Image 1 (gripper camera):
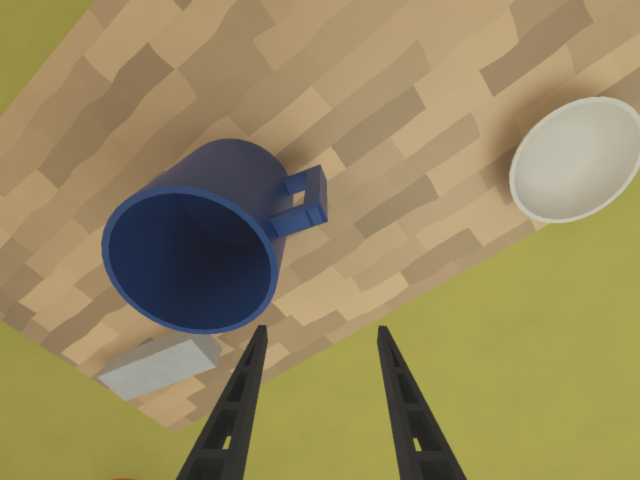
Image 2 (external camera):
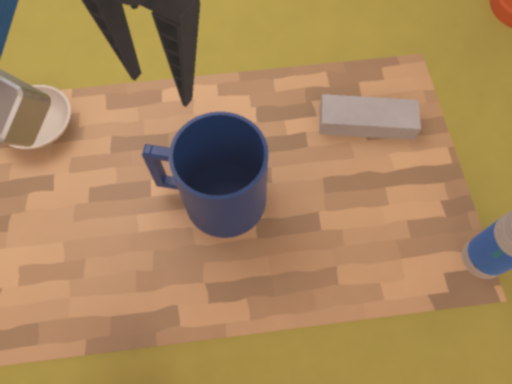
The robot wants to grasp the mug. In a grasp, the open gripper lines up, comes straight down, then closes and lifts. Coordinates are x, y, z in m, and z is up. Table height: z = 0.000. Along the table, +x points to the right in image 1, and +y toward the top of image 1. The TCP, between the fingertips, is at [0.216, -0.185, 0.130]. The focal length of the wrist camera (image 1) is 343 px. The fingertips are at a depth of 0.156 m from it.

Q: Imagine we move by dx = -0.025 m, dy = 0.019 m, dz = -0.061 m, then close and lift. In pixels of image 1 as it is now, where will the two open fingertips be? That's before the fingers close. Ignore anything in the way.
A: [237, 234] and [322, 234]

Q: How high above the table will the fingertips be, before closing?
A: 0.069 m

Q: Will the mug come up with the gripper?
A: Yes
